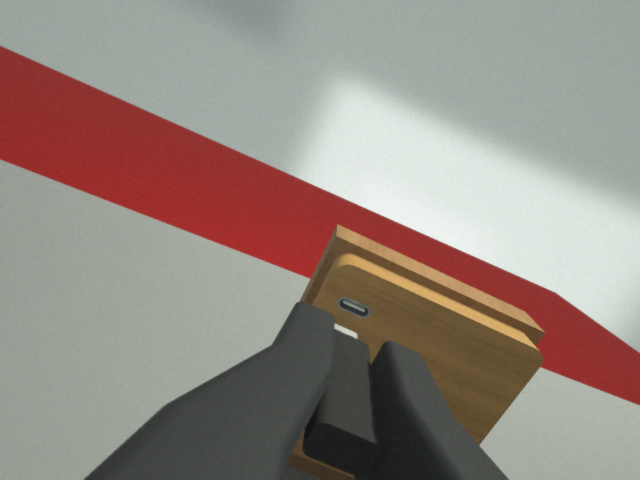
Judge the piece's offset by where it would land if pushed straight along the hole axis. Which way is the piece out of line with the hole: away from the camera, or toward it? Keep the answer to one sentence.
It is out of line away from the camera.

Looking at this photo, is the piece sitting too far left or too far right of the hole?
It's sitting too far left.

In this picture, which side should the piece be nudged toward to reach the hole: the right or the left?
It should be nudged toward the right.
